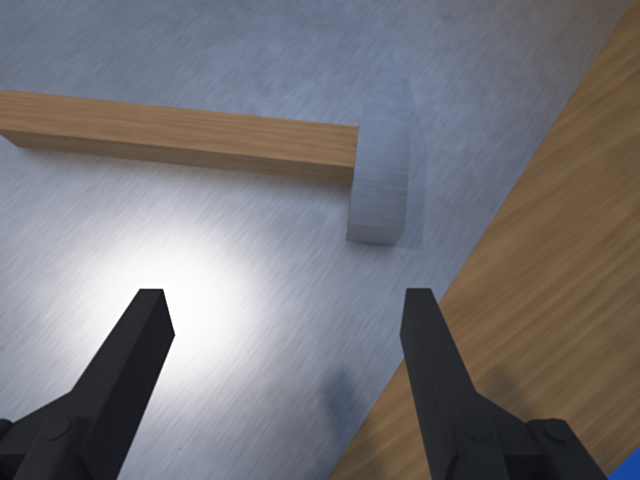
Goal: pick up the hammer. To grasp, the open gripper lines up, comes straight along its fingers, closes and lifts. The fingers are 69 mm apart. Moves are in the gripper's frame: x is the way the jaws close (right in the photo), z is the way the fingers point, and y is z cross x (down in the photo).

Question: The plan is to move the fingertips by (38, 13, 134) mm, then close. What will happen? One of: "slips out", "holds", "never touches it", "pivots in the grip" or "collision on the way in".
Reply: holds
